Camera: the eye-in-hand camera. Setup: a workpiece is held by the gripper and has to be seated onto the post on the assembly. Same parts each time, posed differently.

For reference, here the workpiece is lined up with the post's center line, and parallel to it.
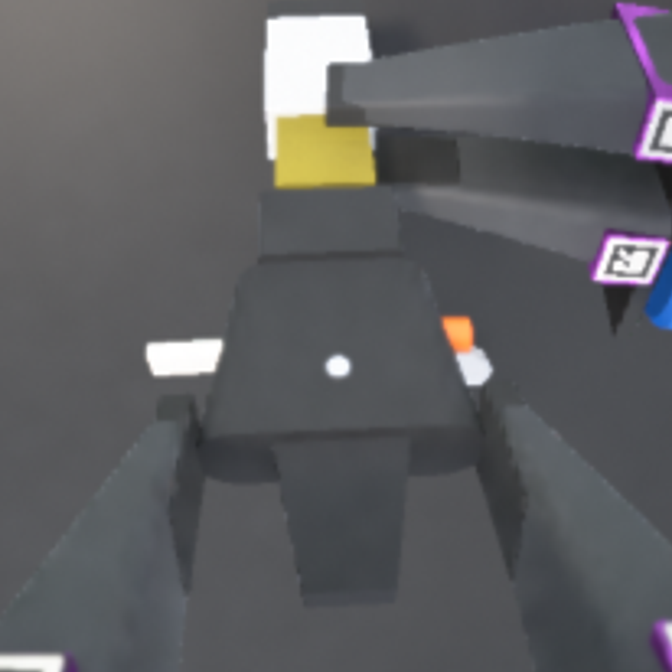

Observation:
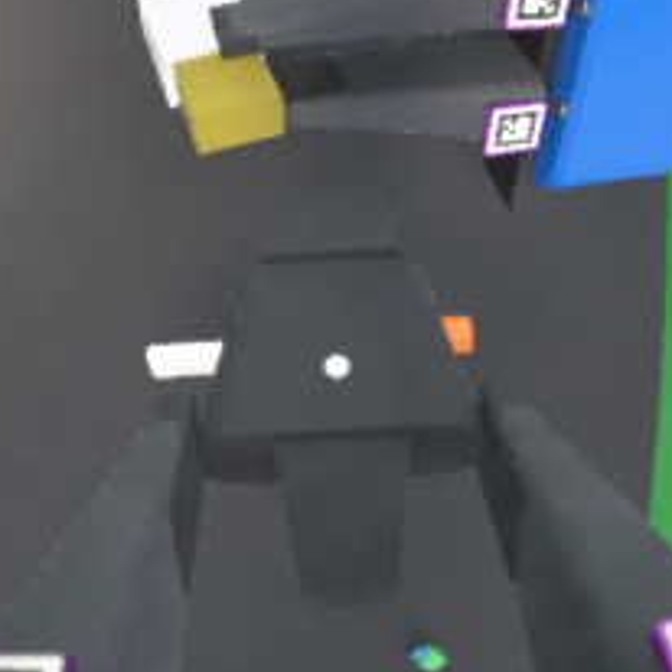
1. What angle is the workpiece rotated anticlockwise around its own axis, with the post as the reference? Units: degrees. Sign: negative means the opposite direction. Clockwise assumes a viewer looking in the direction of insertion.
+1

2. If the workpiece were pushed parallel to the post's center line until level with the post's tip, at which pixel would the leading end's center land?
(282, 129)

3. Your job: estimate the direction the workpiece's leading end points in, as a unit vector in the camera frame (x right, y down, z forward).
[-0.05, -0.88, 0.47]

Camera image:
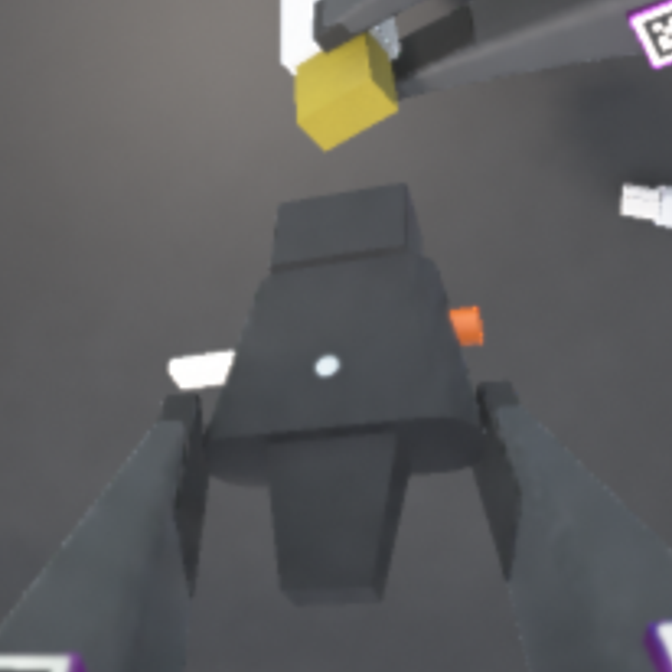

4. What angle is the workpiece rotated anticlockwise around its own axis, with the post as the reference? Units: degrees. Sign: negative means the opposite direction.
-21

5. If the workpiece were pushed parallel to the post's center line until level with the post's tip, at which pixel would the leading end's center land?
(344, 135)

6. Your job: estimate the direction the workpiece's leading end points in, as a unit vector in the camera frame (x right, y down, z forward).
[0.05, -0.87, 0.49]

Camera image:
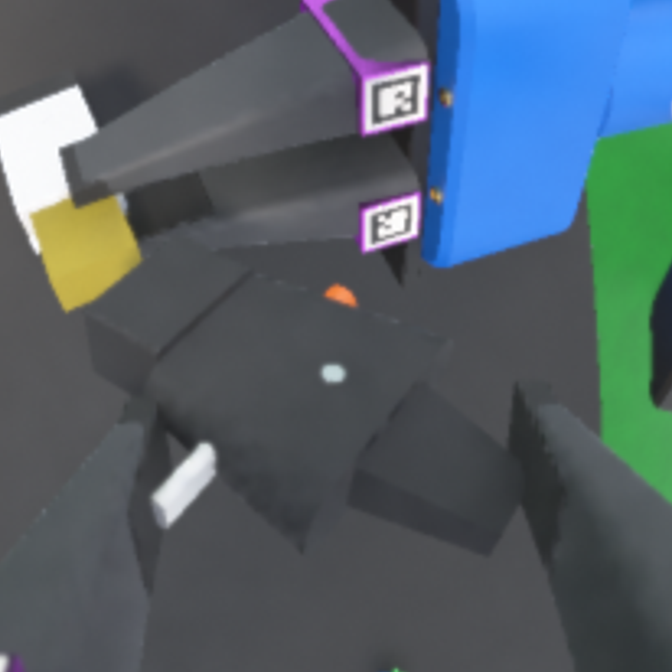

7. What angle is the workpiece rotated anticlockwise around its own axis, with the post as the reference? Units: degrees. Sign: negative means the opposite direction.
-12

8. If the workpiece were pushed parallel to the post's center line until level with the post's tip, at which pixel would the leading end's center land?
(104, 227)

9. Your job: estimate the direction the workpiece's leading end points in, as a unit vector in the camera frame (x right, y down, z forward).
[-0.84, -0.49, 0.23]

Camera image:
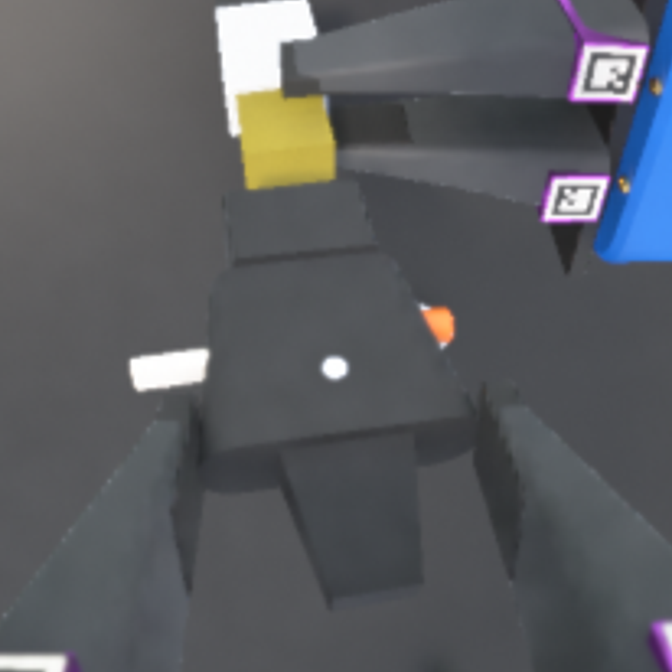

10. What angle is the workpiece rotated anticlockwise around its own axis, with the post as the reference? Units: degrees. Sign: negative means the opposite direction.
-5

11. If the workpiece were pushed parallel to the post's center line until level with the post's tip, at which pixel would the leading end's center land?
(277, 149)

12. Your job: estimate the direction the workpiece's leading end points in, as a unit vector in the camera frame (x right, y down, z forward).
[-0.20, -0.88, 0.42]

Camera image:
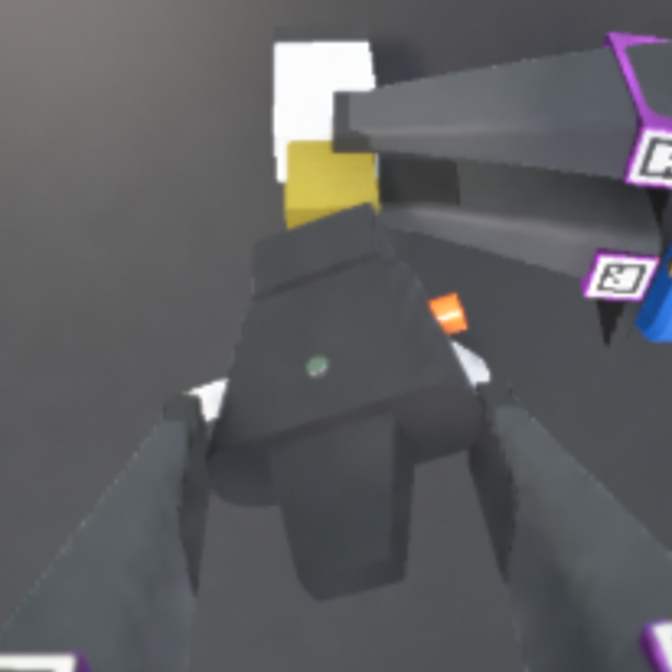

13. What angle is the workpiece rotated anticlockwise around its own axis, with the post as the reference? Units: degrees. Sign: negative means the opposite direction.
+21

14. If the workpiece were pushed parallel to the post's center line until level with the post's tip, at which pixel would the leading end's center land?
(324, 223)

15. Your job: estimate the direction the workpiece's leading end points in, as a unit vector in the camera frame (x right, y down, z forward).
[-0.06, -0.77, 0.63]

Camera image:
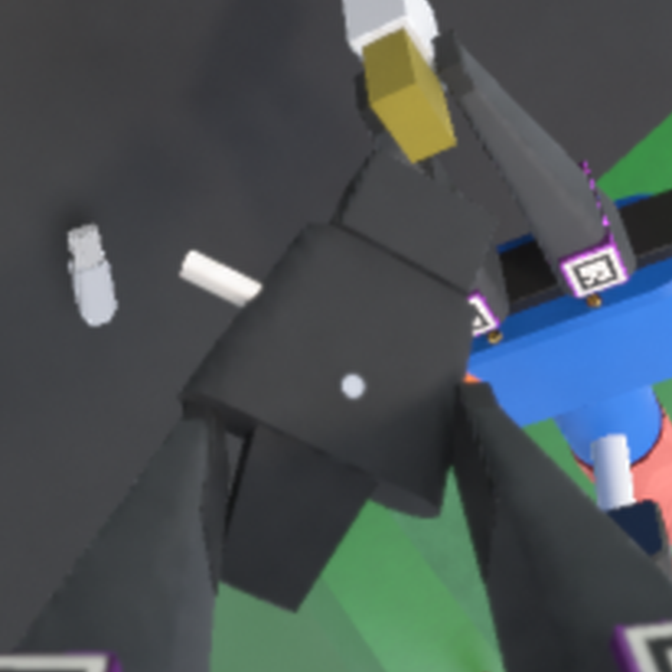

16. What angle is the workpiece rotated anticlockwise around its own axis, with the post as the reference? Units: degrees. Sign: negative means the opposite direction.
+39

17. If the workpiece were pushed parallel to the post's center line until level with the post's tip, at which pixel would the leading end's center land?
(404, 111)

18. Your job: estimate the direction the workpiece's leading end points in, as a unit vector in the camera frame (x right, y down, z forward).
[0.37, -0.89, 0.25]

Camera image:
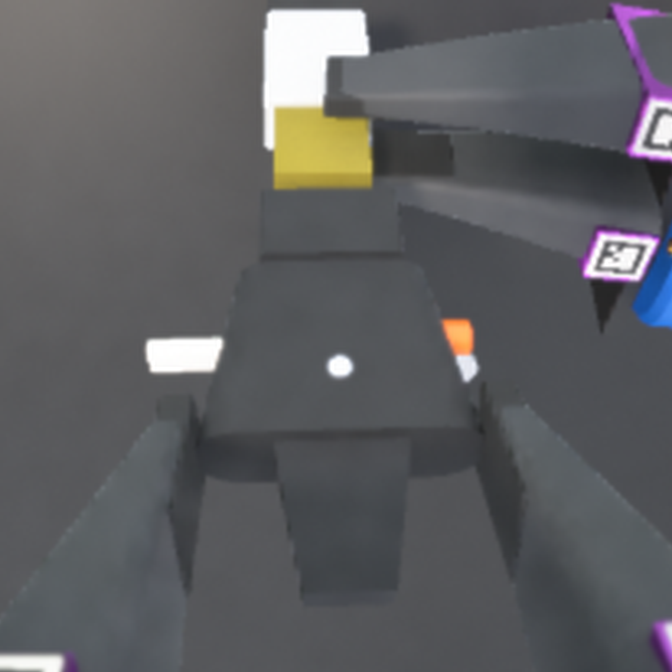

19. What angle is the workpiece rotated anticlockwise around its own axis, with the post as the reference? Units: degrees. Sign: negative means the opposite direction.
0

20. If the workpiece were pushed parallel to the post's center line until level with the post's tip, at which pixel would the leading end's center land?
(325, 191)

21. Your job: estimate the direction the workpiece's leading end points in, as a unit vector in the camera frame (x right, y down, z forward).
[-0.05, -0.88, 0.47]
